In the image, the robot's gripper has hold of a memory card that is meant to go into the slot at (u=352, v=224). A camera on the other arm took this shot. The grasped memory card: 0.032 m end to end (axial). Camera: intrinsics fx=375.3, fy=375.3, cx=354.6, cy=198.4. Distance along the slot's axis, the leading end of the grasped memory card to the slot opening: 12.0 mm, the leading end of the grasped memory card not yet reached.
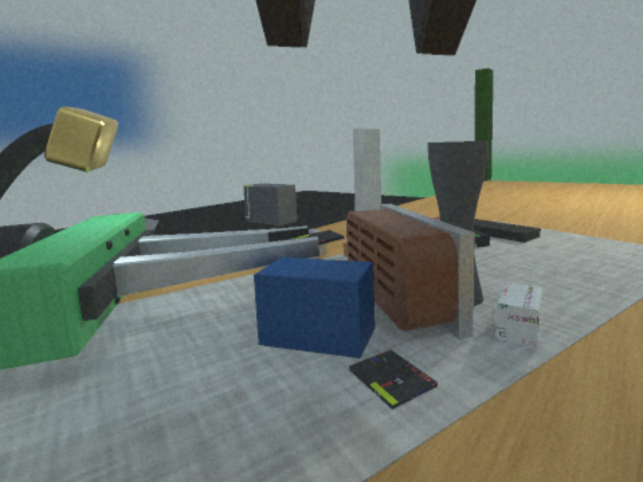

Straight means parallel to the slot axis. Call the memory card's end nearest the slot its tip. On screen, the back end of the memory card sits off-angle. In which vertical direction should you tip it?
Up
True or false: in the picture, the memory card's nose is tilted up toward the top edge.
True
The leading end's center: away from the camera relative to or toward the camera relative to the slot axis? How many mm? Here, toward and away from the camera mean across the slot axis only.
Can't tell exactly from this view: somewhere between 11.0 mm toward and 4.0 mm away. A closer look or another angle would help.
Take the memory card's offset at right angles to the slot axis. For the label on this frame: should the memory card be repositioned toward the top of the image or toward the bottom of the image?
Top
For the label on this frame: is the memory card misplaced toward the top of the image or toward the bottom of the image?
Bottom
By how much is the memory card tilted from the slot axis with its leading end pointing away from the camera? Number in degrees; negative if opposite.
10
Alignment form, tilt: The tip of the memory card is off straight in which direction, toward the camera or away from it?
The tip is off straight by 10° away from the camera.
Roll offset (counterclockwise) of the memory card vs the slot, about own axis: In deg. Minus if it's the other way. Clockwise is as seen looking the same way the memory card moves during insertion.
0
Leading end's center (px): [336, 233]
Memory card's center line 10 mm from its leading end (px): [323, 237]
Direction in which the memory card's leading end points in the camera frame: [0.87, -0.18, 0.46]
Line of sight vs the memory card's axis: 67°
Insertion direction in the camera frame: [0.95, -0.07, 0.29]
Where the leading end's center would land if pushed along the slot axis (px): [353, 232]
